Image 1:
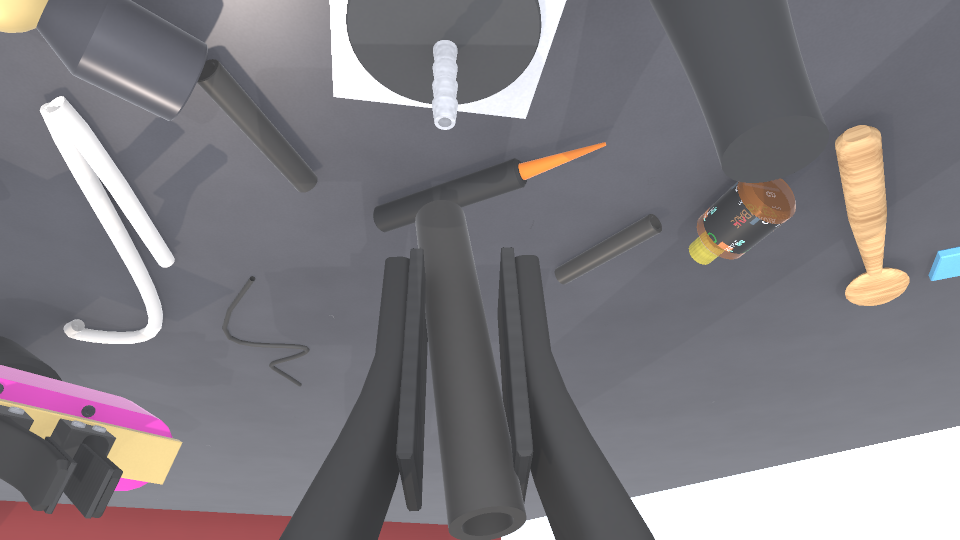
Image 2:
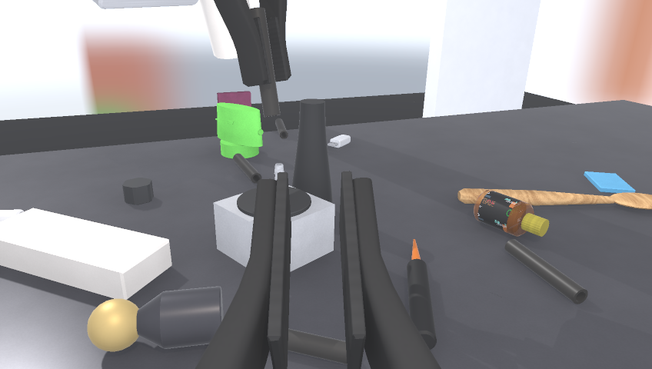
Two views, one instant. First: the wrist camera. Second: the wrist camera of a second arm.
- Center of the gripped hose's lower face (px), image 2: (272, 115)
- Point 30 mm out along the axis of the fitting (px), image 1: (444, 248)
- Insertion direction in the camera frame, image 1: [-0.03, -0.86, 0.50]
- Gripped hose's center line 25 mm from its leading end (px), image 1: (457, 327)
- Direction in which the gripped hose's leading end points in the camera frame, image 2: [0.13, 0.98, 0.13]
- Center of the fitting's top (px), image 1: (444, 122)
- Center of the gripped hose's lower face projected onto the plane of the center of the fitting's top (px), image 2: (273, 163)
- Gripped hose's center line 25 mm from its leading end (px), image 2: (264, 67)
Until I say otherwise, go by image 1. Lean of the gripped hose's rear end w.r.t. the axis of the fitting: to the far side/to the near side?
Near side
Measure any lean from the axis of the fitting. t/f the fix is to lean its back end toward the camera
false
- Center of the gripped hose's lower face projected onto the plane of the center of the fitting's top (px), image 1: (441, 109)
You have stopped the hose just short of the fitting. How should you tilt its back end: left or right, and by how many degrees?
Left, 6.0°
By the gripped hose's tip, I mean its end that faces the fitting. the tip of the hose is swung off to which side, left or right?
left
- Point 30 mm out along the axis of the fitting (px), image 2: (278, 109)
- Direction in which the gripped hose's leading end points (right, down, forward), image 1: [-0.15, -0.69, 0.71]
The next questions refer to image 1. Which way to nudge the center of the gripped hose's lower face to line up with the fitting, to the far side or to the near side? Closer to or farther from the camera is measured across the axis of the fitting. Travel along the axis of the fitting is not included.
Far side
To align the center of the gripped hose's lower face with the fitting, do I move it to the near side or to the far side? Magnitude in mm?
Far side, 3.5 mm
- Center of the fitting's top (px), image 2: (279, 164)
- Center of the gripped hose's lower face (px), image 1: (440, 218)
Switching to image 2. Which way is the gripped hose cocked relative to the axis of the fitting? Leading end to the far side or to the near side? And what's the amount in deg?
Near side, 15.5°
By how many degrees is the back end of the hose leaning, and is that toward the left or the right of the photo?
7.4°, toward the left.
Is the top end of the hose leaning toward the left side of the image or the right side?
Left side
